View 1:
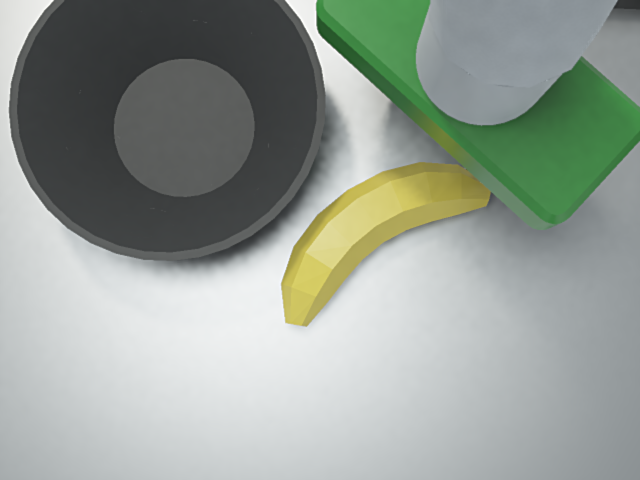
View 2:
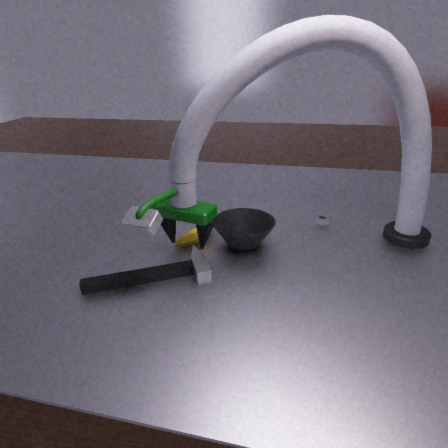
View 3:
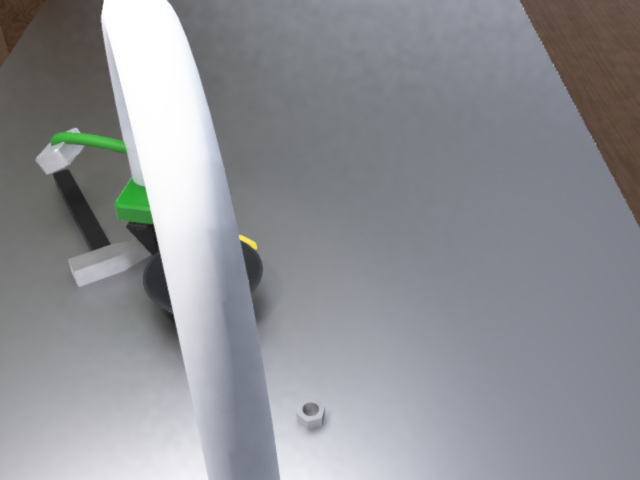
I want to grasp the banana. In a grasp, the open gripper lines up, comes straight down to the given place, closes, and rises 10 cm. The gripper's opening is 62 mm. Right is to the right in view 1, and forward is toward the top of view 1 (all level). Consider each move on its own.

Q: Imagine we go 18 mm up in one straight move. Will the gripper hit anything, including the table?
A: No.

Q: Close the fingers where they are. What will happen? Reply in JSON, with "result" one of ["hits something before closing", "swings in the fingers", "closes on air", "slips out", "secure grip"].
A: {"result": "closes on air"}

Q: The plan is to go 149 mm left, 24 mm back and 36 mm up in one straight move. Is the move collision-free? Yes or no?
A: No

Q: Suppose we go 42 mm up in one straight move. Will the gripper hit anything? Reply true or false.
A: false

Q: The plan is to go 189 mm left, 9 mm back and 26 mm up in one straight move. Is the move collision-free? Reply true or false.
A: false
